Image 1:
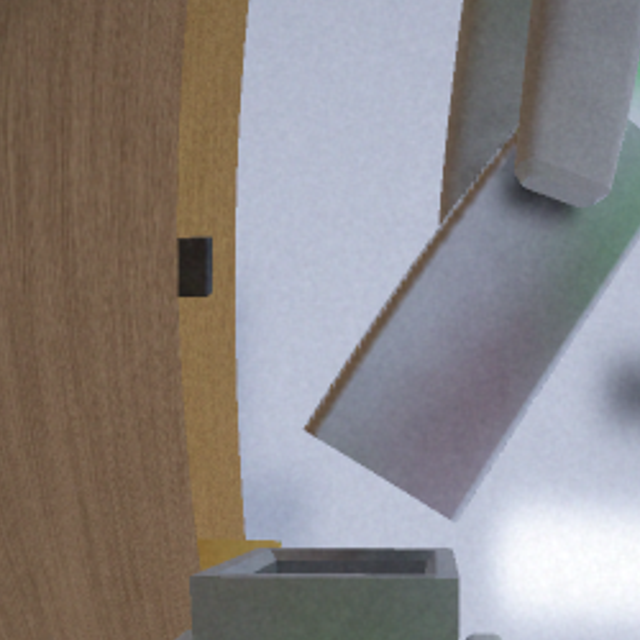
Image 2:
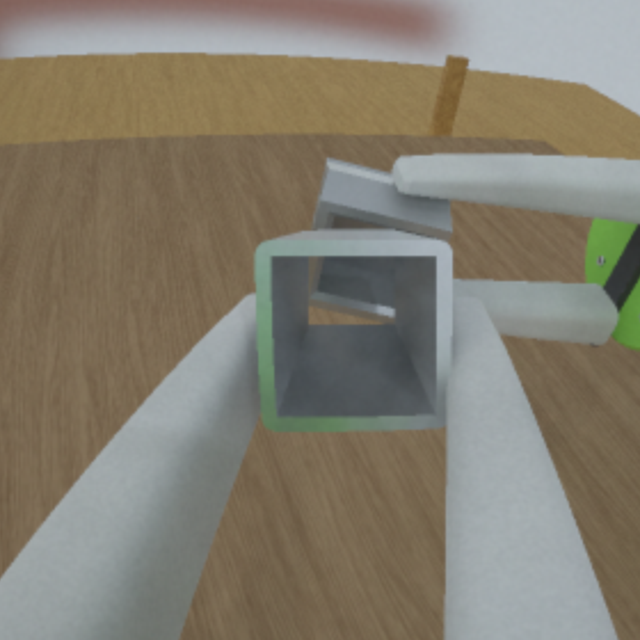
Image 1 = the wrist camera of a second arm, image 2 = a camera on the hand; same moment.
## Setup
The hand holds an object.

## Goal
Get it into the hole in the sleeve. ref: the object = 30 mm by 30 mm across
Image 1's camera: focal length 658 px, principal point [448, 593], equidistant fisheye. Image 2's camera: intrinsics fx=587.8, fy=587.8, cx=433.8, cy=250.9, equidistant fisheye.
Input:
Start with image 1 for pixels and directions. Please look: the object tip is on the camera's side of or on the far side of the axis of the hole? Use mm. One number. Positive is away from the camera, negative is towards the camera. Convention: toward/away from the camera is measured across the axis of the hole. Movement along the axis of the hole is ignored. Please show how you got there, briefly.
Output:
Image 1: tip at [373, 471], hole at [339, 559]
Image 2: tip at [351, 281], hole at [370, 269]
Let g be the gap along the axis, d the offset away from image 1's camera, and s the offset to the right in image 1
s ≈ 6.2 mm
In image 1 it looks 16.2 mm out along the axis: 0.99 g + 0.12 d = 16.2
In image 2 it looks -5.3 mm across the axis (right is positive): -1.0 d + 0.03 s = -5.3
Solving: g = 15.7 mm, d = 5.5 mm
=> 5.5

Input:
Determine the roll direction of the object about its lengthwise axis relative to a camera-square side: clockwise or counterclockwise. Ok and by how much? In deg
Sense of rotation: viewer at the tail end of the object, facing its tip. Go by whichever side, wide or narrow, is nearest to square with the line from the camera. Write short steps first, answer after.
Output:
Across its tip, its midline runs from [304, 429] to [439, 512]
Square to the camera, that would run from [304, 430] to [441, 514]
So it's rolled about 8° counterclockwise
=> Counterclockwise, 8°

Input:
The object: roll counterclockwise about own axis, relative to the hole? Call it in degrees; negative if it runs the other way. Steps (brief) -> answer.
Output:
Across its tip, its midline runs from [304, 429] to [439, 512]
Matched to the hole, that would run from [305, 430] to [442, 514]
So it's rolled about 14° counterclockwise
=> 14

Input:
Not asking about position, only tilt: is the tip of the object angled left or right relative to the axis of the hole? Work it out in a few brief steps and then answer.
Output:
Tip at [373, 471]
50 mm back along its center line: [514, 257]
If it were straight, that would be at [378, 217]
The difference has a component of 136.3 px right
At about 5.21 px/mm, that's 136.3 / 5.21 = 26.2 mm
Its tail end leans asin(26.2 / 50) = 32° that way, so its tip points left
=> Left

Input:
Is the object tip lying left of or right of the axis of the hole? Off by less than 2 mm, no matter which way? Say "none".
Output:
Right
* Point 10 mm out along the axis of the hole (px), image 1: [339, 503]
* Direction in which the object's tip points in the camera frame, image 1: [-0.53, 0.84, 0.10]
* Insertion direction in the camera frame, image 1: [-0.01, 0.98, 0.17]
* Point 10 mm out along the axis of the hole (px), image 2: [369, 288]
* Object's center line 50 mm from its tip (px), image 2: [352, 307]
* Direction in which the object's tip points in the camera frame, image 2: [-0.15, -0.05, 0.99]
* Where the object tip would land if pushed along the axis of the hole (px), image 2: [355, 251]
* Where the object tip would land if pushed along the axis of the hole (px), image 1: [373, 555]

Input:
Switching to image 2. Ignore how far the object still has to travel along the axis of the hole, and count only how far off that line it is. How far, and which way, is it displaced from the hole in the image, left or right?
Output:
5.5 mm left

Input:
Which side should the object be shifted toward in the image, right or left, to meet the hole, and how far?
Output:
Right, 5.5 mm
